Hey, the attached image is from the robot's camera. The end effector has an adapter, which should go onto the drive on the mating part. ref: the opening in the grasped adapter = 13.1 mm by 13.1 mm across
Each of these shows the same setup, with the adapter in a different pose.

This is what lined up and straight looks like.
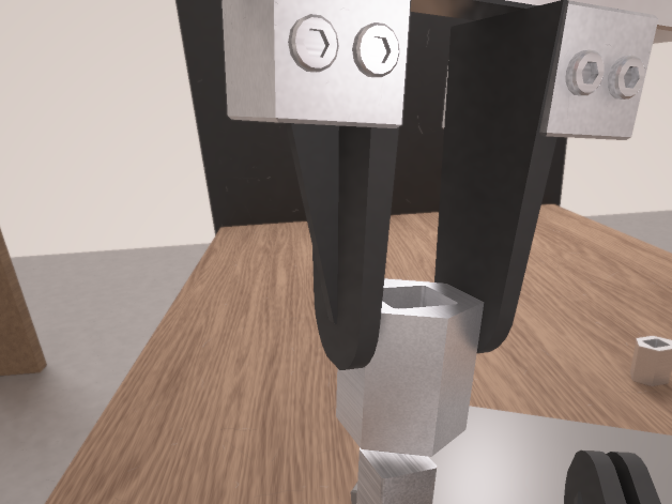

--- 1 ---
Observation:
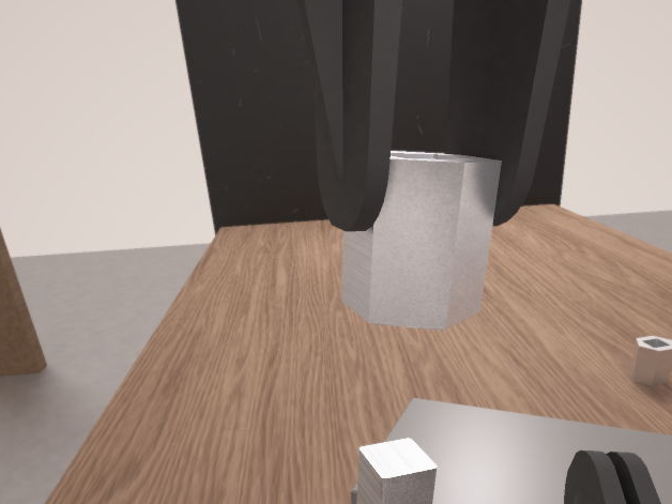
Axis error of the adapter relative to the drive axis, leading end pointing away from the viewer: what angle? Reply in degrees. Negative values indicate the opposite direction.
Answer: 1
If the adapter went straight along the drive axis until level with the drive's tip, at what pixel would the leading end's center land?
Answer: (397, 449)
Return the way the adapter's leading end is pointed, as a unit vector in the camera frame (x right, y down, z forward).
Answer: [-0.05, 0.90, 0.43]

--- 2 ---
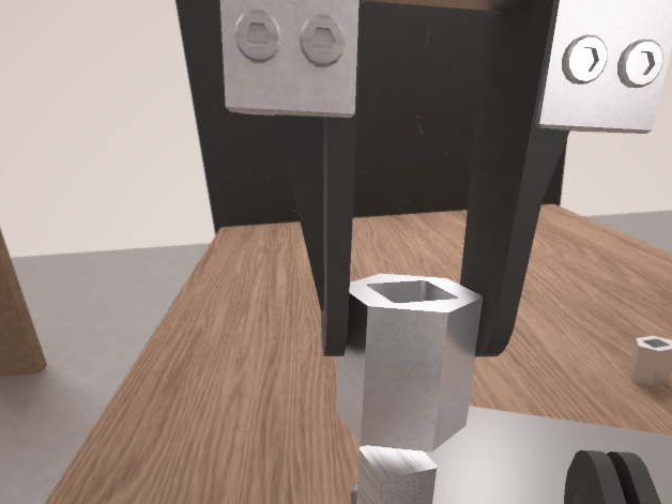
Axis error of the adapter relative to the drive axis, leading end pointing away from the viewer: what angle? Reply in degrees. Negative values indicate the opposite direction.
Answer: 0
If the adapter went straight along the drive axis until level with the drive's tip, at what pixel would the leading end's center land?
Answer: (397, 457)
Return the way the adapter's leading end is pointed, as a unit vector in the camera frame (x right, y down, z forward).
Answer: [-0.05, 0.91, 0.42]

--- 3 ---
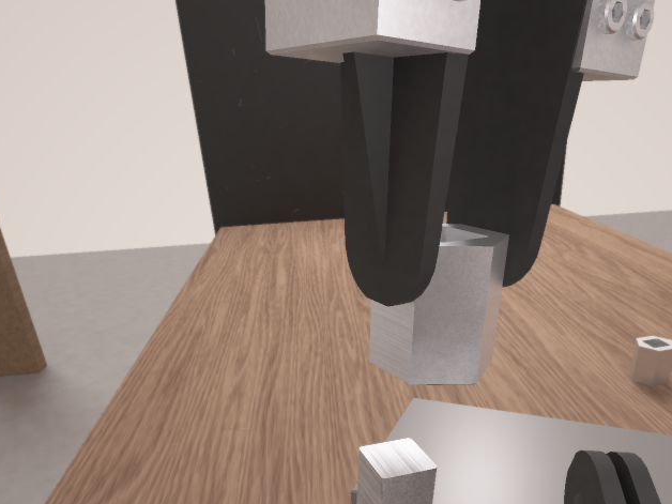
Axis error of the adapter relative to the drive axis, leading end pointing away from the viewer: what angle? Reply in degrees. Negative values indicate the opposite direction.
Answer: 1
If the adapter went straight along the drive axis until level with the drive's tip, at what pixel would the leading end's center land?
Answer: (423, 434)
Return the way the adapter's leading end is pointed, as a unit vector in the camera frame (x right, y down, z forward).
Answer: [-0.03, 0.90, 0.43]

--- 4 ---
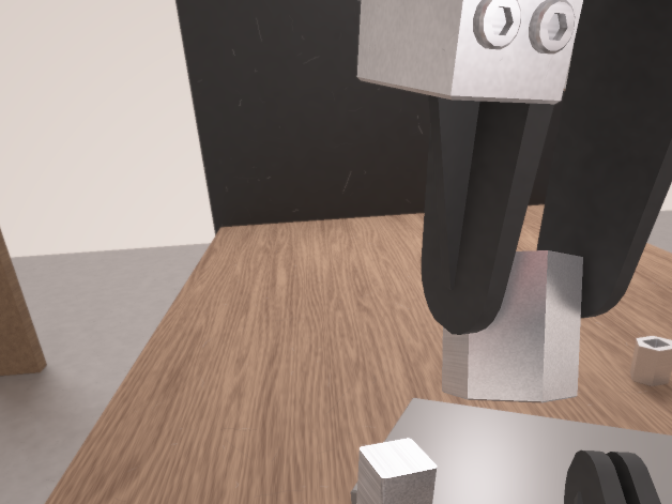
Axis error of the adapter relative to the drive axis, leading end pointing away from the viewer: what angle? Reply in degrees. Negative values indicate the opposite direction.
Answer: -18
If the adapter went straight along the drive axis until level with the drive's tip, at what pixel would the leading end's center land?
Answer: (496, 457)
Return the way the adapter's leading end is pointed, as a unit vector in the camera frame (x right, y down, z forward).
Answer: [0.00, 0.99, 0.10]

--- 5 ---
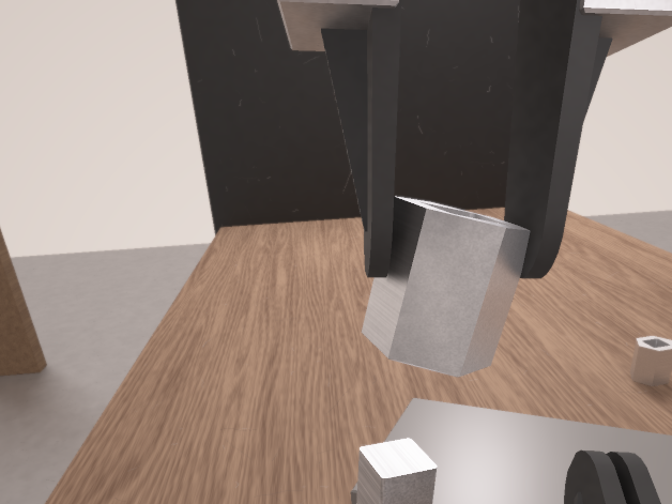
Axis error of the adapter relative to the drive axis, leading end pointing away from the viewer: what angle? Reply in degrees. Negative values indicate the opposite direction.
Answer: -4
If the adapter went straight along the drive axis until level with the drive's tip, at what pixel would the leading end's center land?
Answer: (415, 448)
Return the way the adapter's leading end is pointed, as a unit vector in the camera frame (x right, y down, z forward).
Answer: [-0.22, 0.90, 0.37]

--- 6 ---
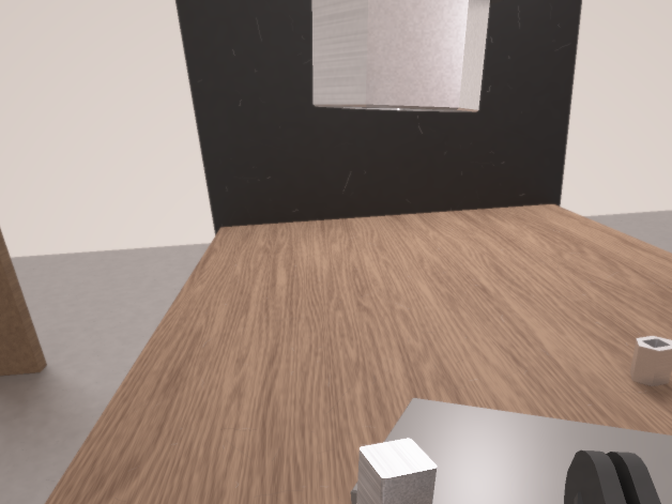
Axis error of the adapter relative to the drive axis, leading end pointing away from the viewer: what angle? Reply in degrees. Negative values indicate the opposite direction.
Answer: 1
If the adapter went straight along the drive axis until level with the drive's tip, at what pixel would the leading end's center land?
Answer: (374, 460)
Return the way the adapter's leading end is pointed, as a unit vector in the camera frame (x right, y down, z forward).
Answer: [-0.03, 0.90, 0.43]

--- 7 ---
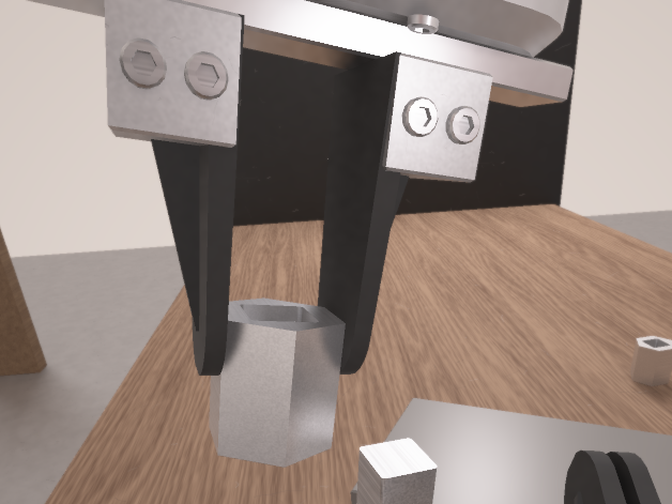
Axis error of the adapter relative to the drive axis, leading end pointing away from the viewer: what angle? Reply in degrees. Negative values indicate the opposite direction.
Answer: -5
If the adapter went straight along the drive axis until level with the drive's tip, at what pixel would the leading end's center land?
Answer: (269, 447)
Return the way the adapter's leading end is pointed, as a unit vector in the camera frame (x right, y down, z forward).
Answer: [-0.12, 0.94, 0.33]
